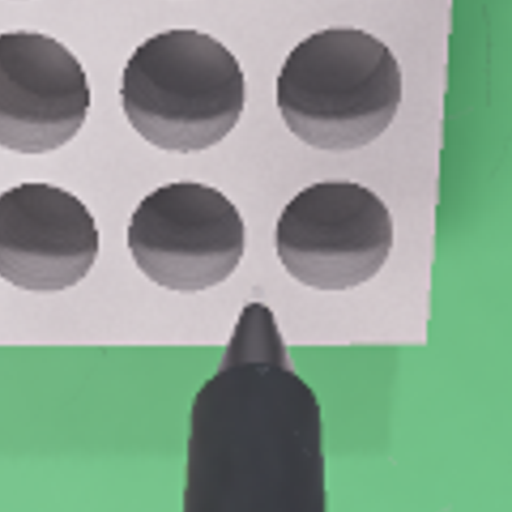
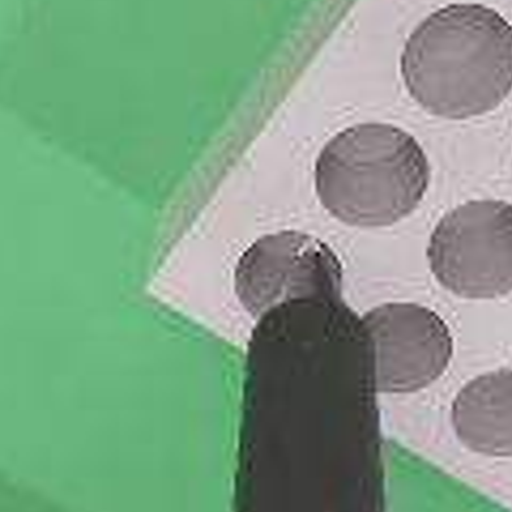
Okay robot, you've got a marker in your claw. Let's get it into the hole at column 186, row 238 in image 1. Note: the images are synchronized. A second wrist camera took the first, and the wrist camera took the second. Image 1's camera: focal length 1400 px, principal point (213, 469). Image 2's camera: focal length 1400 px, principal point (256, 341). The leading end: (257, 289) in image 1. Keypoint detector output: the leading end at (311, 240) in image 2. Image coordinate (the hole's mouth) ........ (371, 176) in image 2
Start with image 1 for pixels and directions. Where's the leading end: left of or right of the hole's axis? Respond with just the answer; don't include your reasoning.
Right
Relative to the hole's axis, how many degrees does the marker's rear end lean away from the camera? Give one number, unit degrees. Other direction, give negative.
2
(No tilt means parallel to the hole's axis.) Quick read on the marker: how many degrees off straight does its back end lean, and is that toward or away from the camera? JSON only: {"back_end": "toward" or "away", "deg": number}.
{"back_end": "away", "deg": 2}
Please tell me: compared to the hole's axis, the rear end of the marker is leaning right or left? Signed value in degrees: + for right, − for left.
-1
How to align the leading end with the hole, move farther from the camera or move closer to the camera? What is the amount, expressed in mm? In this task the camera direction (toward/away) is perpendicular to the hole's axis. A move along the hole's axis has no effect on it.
Closer, 3.2 mm
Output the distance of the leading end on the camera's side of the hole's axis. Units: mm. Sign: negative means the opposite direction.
-3.2
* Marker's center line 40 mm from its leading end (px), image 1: (255, 461)
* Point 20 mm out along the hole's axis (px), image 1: (181, 303)
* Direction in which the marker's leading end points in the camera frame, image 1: [0.03, -0.56, 0.82]
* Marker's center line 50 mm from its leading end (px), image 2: (309, 439)
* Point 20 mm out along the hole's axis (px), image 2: (379, 239)
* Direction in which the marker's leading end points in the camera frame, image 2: [0.04, -0.47, 0.88]
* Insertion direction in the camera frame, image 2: [0.02, -0.50, 0.87]
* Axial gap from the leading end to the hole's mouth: 8.7 mm
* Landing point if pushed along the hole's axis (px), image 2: (310, 213)
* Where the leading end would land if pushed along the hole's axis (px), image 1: (256, 262)
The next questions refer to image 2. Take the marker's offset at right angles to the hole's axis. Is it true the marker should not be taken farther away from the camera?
Yes
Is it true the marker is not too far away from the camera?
No
